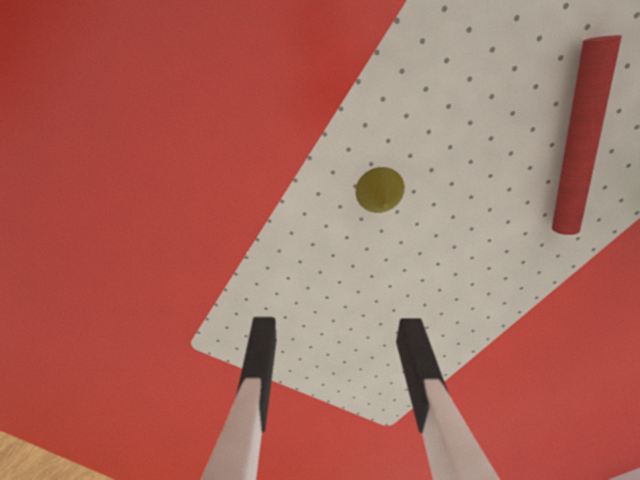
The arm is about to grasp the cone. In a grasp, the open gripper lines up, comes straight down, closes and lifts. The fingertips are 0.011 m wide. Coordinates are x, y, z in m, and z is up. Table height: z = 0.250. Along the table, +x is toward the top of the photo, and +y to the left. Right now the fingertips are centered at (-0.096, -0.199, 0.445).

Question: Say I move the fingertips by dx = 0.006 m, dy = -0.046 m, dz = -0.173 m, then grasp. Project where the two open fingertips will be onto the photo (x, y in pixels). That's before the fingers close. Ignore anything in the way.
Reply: (353, 169) and (413, 170)

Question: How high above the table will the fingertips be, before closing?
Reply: 0.022 m

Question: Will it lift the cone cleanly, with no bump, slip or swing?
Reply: No.
